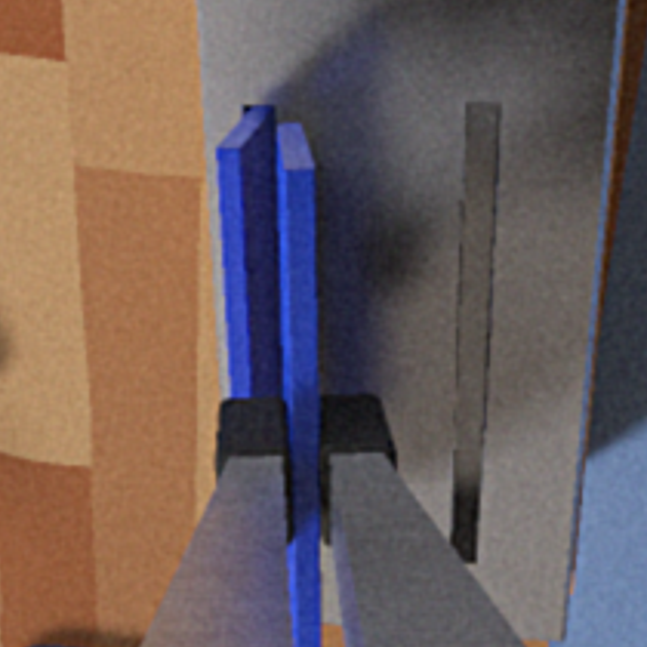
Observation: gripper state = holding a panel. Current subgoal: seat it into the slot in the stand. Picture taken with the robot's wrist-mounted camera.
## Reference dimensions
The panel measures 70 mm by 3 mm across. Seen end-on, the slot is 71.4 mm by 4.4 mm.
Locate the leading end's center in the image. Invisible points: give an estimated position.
(294, 385)
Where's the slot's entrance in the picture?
(472, 356)
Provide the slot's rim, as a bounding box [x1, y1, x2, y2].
[449, 104, 500, 565]
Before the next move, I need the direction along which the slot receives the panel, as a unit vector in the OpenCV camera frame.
[0.17, -0.43, 0.89]
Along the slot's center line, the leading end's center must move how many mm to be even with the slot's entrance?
14 mm
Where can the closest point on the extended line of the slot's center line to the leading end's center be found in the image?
(471, 397)
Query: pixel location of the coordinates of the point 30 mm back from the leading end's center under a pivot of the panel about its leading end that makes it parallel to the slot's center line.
(254, 496)
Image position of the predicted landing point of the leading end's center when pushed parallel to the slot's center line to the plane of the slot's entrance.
(308, 345)
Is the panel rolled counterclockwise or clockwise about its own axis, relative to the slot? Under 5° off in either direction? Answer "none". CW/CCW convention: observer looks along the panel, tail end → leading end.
none
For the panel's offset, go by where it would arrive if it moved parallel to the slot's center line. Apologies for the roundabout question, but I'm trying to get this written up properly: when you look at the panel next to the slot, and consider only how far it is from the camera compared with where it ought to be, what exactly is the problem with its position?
It's too far from the camera
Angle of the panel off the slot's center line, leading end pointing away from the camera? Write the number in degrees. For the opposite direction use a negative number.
+6.7
